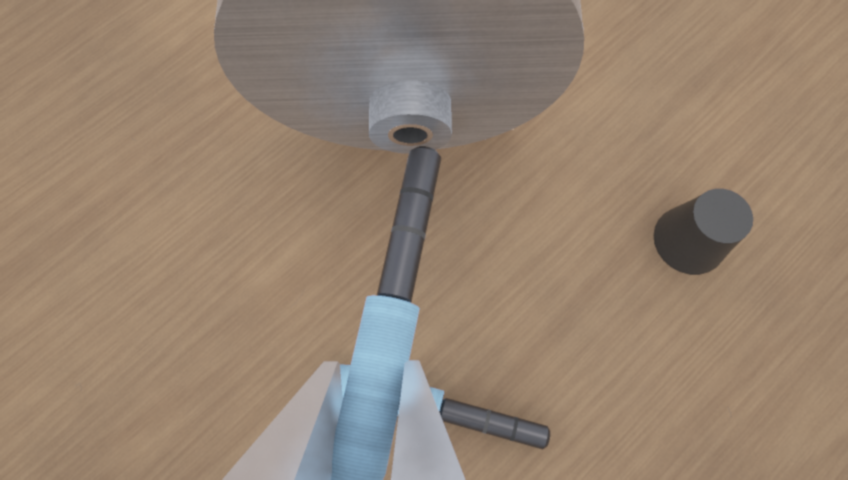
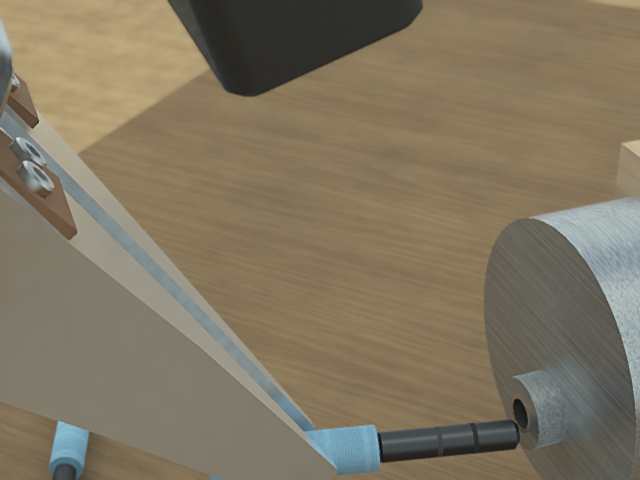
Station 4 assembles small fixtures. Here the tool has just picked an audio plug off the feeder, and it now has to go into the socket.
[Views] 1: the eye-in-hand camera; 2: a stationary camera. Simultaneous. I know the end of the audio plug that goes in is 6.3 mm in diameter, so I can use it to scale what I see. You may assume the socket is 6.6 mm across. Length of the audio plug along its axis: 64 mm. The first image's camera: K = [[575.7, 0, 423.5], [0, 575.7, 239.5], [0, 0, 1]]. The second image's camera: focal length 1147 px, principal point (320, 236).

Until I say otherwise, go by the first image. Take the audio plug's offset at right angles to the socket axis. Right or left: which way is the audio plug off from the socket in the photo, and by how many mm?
Right, 3 mm

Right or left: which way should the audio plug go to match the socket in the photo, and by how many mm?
Left, 3 mm

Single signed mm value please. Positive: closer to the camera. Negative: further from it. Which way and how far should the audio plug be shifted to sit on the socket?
2

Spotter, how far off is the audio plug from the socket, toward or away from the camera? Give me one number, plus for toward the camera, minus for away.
-2 mm

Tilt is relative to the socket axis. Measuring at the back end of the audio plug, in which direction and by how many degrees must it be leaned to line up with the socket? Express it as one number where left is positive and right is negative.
-11.9°
